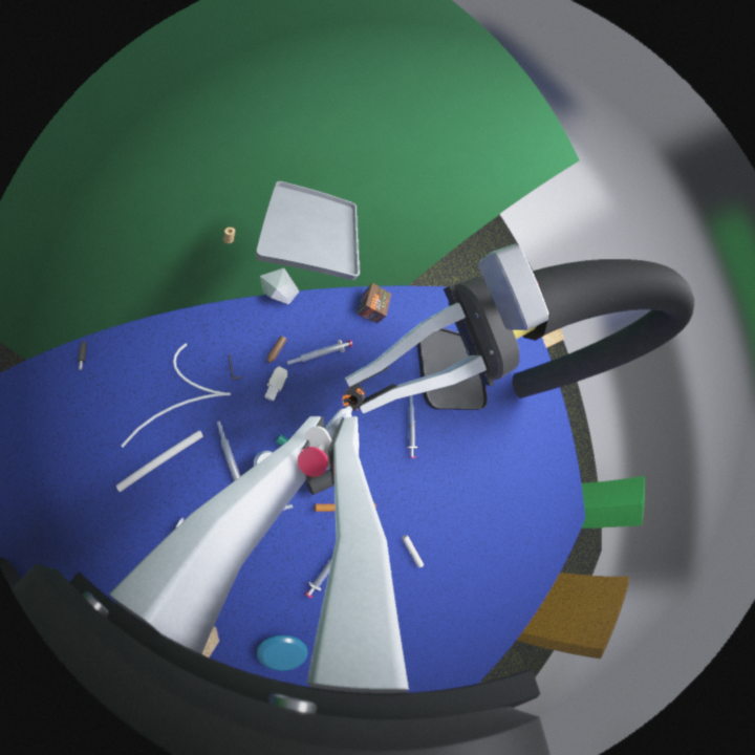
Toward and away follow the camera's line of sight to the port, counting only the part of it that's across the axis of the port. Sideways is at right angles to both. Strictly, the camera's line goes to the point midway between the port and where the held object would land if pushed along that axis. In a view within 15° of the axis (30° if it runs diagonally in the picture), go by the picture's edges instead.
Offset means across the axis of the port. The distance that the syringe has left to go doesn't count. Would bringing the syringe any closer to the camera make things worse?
No
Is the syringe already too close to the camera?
No
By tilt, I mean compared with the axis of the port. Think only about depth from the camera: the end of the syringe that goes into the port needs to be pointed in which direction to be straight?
Toward the camera
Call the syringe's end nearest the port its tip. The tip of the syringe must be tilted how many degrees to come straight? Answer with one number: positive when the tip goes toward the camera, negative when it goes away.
+5°
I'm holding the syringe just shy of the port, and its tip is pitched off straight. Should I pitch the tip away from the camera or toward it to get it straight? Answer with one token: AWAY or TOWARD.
TOWARD
